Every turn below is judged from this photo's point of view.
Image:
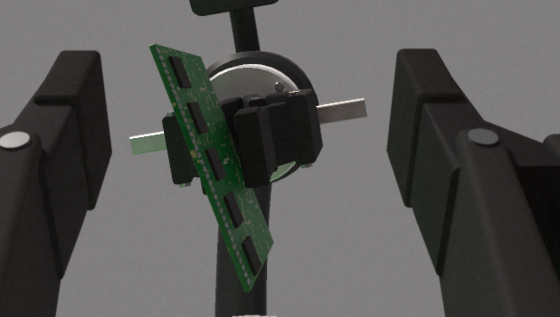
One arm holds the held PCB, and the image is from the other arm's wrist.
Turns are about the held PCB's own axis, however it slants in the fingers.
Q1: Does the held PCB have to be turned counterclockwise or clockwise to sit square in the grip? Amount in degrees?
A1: 12° clockwise

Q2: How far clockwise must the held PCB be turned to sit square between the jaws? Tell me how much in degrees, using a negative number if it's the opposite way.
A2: 12
